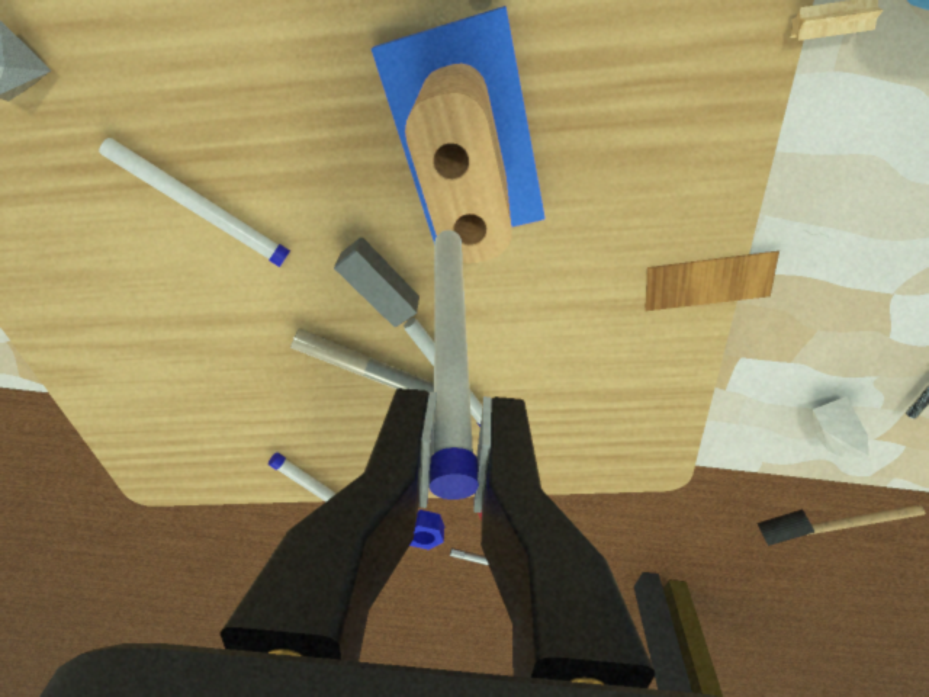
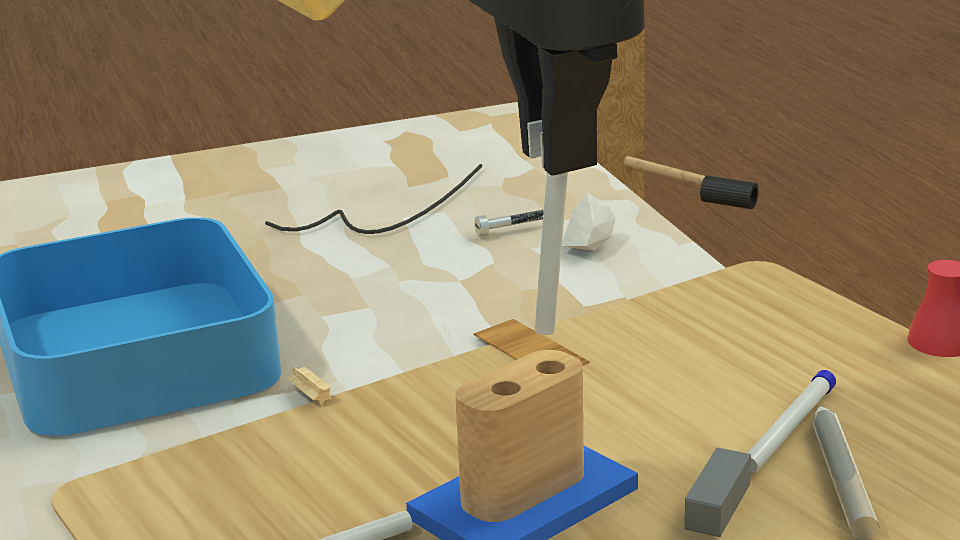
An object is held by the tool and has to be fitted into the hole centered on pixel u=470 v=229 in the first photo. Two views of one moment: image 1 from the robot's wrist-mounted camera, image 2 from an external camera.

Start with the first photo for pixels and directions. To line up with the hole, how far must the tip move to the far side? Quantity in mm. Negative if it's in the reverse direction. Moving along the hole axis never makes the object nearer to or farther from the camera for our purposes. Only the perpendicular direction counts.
5.2
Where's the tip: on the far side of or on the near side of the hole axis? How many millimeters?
5.2 mm to the near side
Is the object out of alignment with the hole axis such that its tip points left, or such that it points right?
left
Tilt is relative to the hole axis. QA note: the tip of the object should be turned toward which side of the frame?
Right
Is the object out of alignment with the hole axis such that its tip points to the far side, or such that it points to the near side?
near side
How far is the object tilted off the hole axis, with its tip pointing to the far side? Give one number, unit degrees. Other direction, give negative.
-8
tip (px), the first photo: (448, 240)
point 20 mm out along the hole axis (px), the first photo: (468, 256)
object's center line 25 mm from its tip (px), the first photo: (449, 291)
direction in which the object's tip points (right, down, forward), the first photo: [-0.03, -0.70, 0.71]
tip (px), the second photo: (544, 331)
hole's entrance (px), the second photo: (550, 366)
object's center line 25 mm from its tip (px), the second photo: (549, 272)
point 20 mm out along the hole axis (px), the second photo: (549, 323)
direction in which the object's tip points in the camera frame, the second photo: [-0.06, 0.95, 0.30]
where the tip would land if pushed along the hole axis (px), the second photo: (545, 376)
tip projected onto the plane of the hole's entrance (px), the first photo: (451, 214)
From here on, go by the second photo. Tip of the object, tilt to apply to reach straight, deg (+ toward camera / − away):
-7°
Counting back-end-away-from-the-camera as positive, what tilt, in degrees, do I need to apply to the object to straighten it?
-7 degrees
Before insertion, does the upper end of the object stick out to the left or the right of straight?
right
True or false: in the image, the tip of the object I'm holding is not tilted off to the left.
False
